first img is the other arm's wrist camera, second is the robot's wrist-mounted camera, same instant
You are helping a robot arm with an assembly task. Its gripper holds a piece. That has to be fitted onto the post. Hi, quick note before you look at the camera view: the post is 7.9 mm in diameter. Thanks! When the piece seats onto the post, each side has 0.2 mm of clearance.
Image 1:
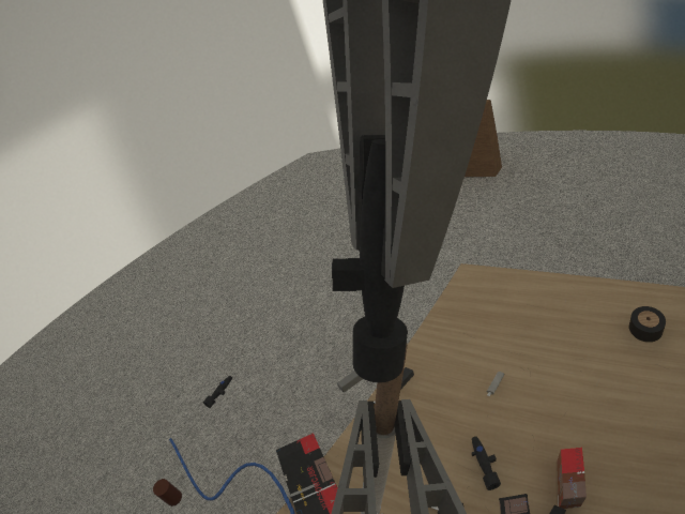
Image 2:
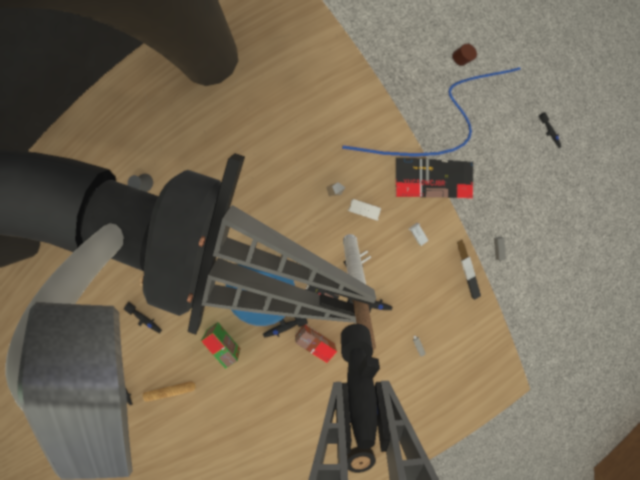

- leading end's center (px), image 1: (378, 364)
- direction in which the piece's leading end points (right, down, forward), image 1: [0.02, 0.87, 0.50]
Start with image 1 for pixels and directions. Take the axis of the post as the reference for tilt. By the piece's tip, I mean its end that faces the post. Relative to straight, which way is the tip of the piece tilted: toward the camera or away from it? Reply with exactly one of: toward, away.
away
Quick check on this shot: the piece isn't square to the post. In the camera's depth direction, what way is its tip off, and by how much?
Away from the camera, 2°
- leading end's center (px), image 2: (355, 334)
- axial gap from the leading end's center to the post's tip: 0.4 mm
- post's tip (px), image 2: (367, 347)
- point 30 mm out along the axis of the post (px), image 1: (404, 252)
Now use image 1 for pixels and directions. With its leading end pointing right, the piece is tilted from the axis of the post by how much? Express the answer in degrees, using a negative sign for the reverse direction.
+1
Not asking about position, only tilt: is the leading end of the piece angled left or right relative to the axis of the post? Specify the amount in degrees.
1 degree right
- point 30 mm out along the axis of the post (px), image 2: (375, 396)
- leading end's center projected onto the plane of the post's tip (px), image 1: (378, 365)
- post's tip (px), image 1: (394, 344)
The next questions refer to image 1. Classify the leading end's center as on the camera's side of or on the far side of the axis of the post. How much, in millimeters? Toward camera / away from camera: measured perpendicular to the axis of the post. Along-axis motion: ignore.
9.9 mm to the camera's side
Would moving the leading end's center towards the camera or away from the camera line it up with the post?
away
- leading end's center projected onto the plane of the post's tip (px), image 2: (355, 334)
